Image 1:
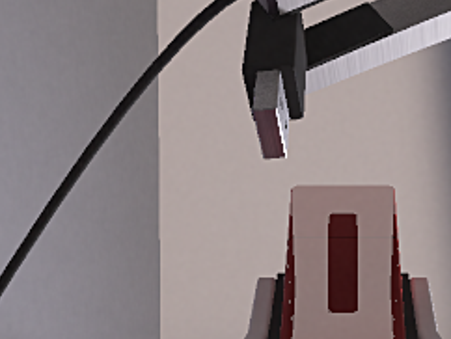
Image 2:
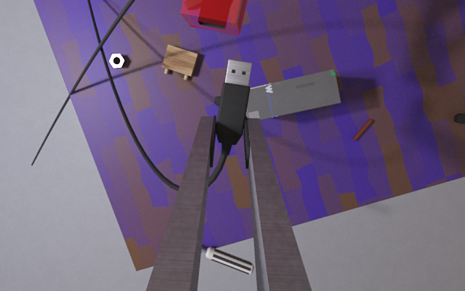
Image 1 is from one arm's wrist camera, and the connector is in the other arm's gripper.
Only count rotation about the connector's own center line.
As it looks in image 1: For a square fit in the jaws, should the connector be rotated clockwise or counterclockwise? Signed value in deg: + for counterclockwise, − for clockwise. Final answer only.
0
